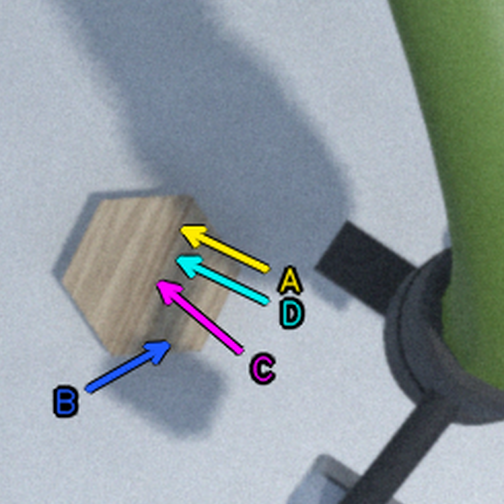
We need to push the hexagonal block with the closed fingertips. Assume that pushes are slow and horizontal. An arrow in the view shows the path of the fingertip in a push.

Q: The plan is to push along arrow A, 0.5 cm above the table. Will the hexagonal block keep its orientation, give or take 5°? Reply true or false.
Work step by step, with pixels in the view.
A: The push goes from (265, 269) to (184, 229).
In the view, it goes mostly left.
The center of mass is at (151, 276).
The push's line passes above the center of mass.
Pushing left, above the center of mass, turns it counterclockwise.
Answer: false
